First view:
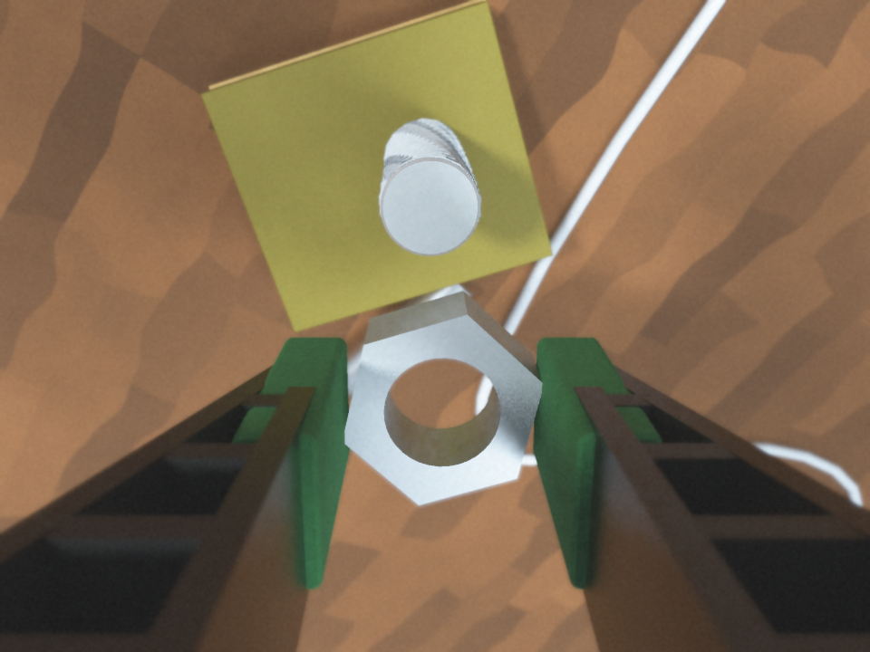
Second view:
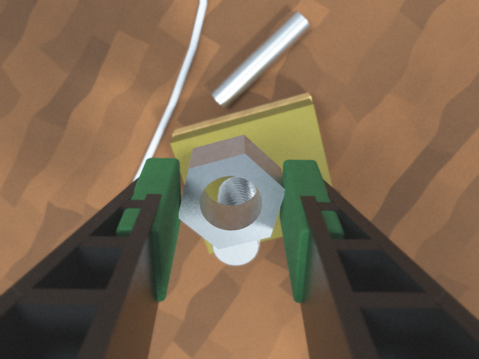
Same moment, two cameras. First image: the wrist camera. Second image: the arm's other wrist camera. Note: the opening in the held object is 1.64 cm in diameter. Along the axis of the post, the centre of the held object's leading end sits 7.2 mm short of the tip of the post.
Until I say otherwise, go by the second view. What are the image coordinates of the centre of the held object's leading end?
(231, 180)
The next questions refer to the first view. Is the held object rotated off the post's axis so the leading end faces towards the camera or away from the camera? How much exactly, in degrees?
5° away
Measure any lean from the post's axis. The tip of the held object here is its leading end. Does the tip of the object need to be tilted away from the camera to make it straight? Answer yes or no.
no
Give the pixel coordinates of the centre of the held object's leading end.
(440, 379)
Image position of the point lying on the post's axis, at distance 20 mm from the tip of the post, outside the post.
(435, 244)
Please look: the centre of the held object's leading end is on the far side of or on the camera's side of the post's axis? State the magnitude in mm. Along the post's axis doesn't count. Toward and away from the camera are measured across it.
25.5 mm to the far side
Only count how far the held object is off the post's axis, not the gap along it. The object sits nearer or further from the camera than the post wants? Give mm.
Further, 25.5 mm.
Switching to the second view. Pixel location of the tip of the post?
(235, 245)
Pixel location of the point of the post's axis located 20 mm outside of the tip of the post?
(233, 281)
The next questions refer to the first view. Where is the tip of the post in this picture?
(430, 208)
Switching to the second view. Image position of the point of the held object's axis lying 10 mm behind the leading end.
(231, 197)
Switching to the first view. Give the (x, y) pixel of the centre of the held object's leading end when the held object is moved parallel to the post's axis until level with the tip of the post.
(438, 361)
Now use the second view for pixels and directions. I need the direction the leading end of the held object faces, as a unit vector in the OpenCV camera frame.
[0.00, -0.45, 0.89]
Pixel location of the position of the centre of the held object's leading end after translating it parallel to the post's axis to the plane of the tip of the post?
(232, 172)
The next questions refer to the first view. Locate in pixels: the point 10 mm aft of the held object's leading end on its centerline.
(441, 403)
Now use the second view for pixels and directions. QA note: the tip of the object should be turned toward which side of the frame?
Right
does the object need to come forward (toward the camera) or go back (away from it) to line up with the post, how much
back, 25.4 mm
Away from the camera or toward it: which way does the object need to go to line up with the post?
away
